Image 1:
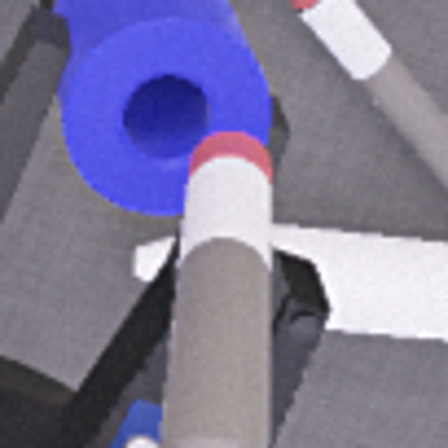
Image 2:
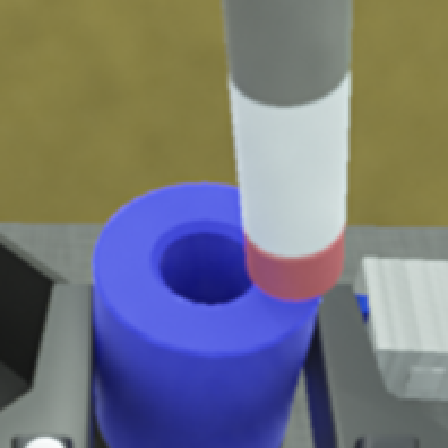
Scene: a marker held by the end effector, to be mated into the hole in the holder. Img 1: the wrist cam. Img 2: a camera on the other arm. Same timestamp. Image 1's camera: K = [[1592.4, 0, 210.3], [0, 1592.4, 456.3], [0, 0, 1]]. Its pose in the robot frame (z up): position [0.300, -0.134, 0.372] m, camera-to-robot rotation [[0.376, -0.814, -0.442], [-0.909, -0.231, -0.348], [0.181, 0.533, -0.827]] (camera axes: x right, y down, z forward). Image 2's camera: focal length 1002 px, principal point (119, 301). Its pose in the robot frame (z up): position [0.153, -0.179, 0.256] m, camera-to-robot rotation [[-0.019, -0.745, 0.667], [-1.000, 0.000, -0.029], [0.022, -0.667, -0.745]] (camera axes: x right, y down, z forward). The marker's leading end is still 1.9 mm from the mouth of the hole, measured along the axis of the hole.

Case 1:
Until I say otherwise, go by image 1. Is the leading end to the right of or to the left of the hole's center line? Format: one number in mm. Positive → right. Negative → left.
5.9

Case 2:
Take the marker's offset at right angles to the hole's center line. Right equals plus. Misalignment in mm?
5.9 mm

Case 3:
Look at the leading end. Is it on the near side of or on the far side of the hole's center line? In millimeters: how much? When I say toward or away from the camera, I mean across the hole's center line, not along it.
8.6 mm to the far side

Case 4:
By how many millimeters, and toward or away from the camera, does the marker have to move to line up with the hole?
8.6 mm toward the camera.

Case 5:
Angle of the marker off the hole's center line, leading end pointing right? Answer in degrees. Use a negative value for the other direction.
10

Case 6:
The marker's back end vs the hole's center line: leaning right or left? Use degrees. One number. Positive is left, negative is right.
10
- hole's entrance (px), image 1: (168, 121)
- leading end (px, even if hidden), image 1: (230, 166)
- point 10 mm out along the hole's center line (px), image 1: (178, 151)
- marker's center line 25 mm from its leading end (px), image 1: (225, 250)
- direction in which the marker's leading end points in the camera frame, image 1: [0.03, -0.57, 0.82]
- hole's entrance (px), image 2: (208, 261)
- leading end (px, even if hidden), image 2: (295, 267)
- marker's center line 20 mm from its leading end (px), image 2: (291, 153)
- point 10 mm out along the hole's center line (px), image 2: (215, 204)
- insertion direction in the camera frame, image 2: [-0.01, 0.63, 0.77]
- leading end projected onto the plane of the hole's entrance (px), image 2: (292, 277)
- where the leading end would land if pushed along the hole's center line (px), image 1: (228, 160)
